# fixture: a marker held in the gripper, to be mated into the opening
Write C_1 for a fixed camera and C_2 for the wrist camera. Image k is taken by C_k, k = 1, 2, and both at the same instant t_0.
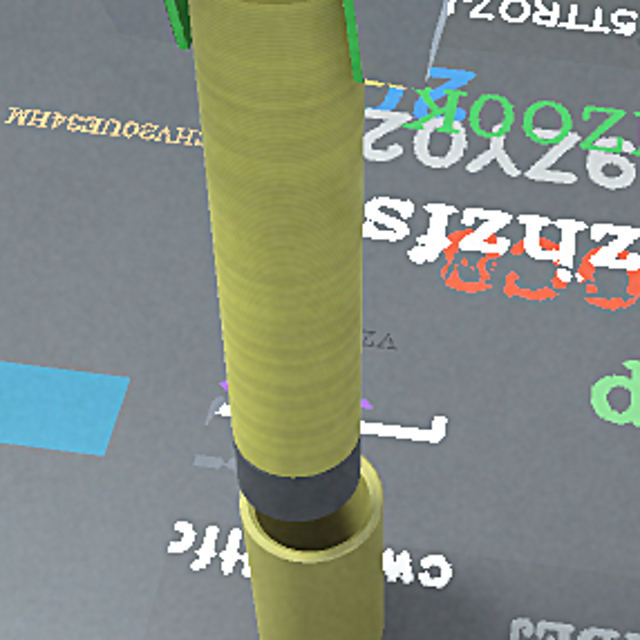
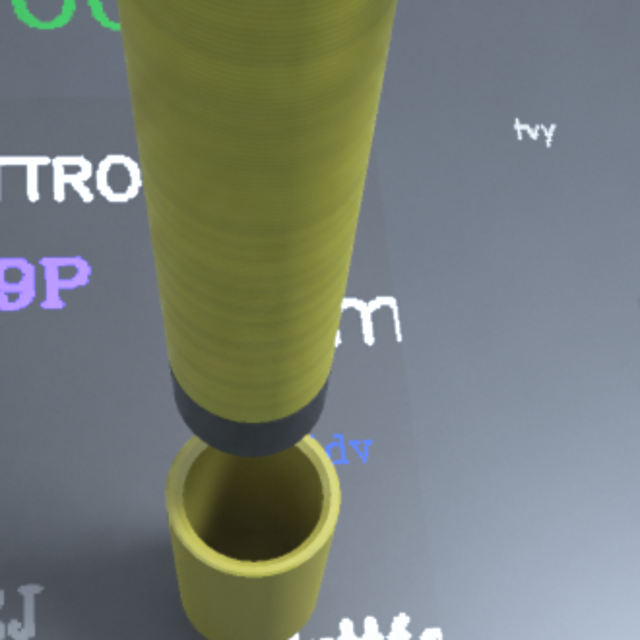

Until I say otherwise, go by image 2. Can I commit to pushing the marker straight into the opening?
No. Tilt the marker's back end 3 degrees further from the camera, pivoting on its lower end. Move the marker 0.9 mm to the right and 6.9 mm nearer to the camera. Then push it straight in.
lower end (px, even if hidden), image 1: [299, 473]
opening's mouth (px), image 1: [312, 497]
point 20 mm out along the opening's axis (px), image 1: [306, 429]
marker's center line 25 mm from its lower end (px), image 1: [294, 369]
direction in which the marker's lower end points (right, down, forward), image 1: [-0.06, 0.67, 0.74]
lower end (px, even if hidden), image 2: [250, 389]
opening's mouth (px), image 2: [253, 493]
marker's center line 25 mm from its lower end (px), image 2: [252, 293]
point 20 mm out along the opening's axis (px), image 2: [256, 434]
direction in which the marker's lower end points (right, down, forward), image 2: [-0.15, 0.27, 0.95]
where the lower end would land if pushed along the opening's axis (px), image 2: [248, 446]
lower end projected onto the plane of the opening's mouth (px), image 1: [304, 533]

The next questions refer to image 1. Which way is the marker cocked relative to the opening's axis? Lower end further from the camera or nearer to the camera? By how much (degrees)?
3 degrees nearer
